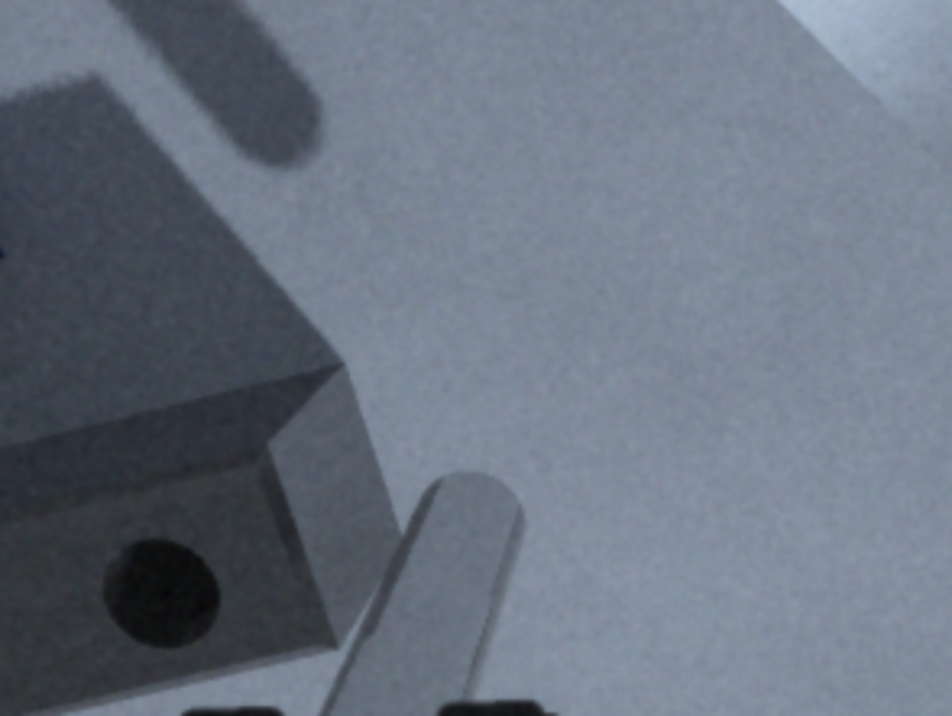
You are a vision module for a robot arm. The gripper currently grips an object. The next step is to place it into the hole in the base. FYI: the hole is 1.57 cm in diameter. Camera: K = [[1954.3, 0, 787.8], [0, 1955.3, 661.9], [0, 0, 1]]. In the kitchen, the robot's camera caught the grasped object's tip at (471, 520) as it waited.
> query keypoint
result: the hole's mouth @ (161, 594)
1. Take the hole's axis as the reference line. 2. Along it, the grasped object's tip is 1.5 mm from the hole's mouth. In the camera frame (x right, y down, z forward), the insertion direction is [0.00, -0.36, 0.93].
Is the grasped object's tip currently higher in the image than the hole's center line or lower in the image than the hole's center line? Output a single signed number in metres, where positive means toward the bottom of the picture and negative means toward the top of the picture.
-0.011
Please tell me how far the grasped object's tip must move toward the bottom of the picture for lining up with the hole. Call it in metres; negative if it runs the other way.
0.011
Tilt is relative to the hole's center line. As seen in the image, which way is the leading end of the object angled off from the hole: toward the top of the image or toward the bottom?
top
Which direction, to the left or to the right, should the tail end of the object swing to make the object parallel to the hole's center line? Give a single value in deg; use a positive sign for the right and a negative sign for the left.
-0.6
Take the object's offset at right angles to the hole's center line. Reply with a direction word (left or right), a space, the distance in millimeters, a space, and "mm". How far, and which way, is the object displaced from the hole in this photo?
right 43 mm
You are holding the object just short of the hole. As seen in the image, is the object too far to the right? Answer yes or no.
Yes
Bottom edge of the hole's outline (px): (168, 648)
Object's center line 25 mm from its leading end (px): (443, 592)
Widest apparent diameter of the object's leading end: 100 px
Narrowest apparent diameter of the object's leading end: 91 px
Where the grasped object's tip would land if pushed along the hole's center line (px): (473, 517)
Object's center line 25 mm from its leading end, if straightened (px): (441, 581)
